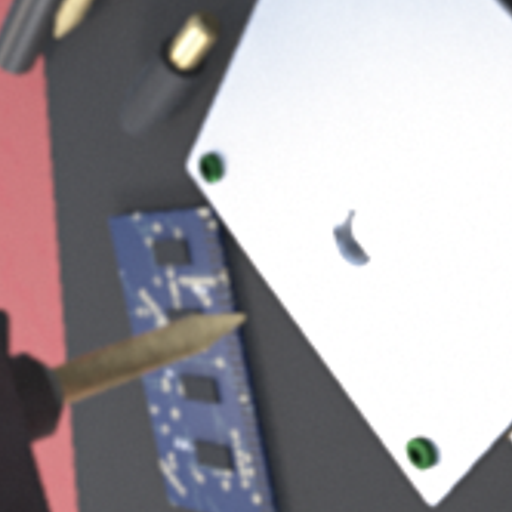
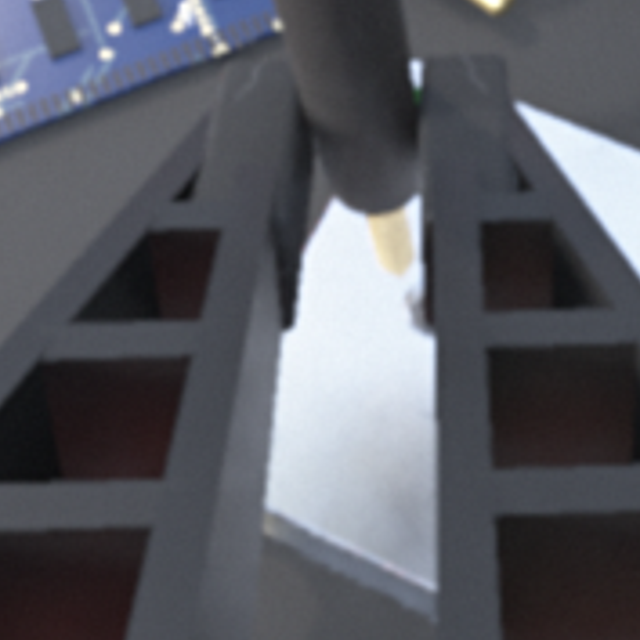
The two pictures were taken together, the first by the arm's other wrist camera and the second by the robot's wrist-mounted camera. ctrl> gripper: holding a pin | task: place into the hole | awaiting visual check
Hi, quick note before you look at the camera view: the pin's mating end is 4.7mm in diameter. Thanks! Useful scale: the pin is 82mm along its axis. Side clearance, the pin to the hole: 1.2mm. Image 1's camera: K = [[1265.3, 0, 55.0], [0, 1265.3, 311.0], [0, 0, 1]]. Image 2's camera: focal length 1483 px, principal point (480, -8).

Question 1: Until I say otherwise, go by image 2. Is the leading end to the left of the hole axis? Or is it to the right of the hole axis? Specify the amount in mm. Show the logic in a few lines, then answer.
Leading end at (400, 277), hole at (435, 306)
Gap along the axis ≈ 21.7 mm
Pushed straight in, it lands at (407, 338)
Its miss has a component of 30.2 px to the left
Scale that way ≈ 7.57 px/mm
Offset = 30.2 / 7.57 = 4.0 mm
Final answer: Left, 4.0 mm
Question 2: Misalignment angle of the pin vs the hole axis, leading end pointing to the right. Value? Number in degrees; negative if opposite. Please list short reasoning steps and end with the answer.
Leading end at (400, 277)
50 mm back along its center line: (356, 77)
If it were straight, that would be at (379, 72)
The difference has a component of 23.6 px to the left
At about 11.08 px/mm, that's 23.6 / 11.08 = 2.1 mm
Its tail end leans asin(2.1 / 50) = 2° that way, so its leading end points to the right
Final answer: 2
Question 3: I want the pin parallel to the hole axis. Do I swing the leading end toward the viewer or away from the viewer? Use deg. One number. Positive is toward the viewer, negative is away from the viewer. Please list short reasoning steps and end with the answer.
Leading end at (400, 277)
50 mm back along its center line: (356, 77)
If it were straight, that would be at (379, 72)
The difference has a component of 2.4 px toward the viewer
At about 9.65 px/mm, that's 2.4 / 9.65 = 0.2 mm
Its tail end leans asin(0.2 / 50) = 0° that way
Final answer: 0
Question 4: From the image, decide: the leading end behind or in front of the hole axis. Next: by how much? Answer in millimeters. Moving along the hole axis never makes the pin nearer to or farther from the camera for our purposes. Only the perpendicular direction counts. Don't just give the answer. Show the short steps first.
Image 2: leading end at (400, 277), hole at (435, 306)
Image 1: leading end at (243, 316), hole at (352, 238)
Let g be the gap along the axis, d the offset away from image 2's camera, and s the offset to the right in image 2
s ≈ -4.0 mm
In image 2 it looks 3.7 mm out along the axis: 0.35 g + 0.94 d + 0.03 s = 3.7
In image 1 it looks 15.7 mm out along the axis: 0.77 g + 0.56 d - 0.32 s = 15.7
Solving: g = 21.6 mm, d = -4.0 mm
Final answer: In front, 4.0 mm
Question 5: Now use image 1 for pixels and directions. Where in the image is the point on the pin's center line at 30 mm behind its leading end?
(38, 393)
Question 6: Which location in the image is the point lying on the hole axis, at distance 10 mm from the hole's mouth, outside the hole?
(295, 255)
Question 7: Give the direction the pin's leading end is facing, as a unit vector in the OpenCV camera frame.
[0.85, -0.29, 0.43]
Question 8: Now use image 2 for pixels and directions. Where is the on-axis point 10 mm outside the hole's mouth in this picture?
(433, 278)
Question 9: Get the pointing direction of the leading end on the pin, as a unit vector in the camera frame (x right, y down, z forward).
[0.04, 0.52, 0.85]
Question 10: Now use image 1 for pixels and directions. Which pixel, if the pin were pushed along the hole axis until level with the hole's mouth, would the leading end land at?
(371, 274)
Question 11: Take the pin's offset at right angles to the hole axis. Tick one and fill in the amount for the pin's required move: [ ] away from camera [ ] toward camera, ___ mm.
Away from camera, 1.4 mm
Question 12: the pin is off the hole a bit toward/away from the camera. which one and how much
toward, 1.4 mm
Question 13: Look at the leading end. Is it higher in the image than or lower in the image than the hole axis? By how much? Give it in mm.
Lower, 5.5 mm
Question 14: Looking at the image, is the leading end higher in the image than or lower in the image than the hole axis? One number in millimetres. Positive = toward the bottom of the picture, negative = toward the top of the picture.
5.5
